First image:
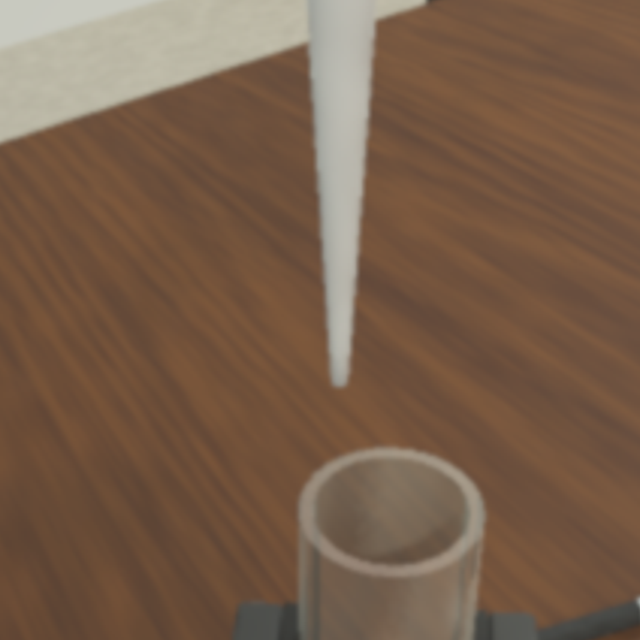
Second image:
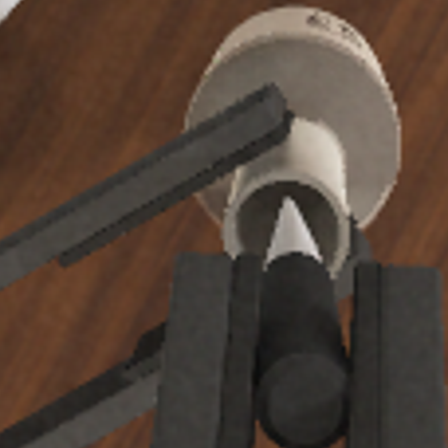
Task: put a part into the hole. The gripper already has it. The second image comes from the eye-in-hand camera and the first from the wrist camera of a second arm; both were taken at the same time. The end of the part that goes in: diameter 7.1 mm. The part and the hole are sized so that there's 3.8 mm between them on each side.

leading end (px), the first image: [339, 381]
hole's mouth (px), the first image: [391, 508]
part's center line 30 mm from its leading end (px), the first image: [341, 73]
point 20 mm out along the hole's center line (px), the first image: [399, 333]
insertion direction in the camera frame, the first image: [-0.02, 0.85, 0.53]
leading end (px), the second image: [288, 204]
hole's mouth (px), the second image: [286, 234]
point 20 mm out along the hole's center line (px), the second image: [284, 267]
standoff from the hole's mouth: 11.8 mm
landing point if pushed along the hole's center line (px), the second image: [289, 187]
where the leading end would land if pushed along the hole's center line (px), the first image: [338, 480]
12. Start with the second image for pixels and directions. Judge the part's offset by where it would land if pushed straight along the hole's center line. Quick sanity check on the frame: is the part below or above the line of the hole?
Above
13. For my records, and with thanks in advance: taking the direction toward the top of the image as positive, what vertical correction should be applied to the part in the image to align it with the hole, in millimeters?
-6.3 mm
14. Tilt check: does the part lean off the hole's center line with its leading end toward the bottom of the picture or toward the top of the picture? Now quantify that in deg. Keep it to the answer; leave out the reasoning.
down, 1°
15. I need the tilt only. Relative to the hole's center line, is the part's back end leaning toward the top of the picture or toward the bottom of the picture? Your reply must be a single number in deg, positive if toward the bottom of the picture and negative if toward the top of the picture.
-1
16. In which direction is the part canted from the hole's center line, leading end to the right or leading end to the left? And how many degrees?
left, 1°
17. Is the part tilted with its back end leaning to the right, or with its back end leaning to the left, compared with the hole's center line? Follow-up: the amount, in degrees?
right, 1°
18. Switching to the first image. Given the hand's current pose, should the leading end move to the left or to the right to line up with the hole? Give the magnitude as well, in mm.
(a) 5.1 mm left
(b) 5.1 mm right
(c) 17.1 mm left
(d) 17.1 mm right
b
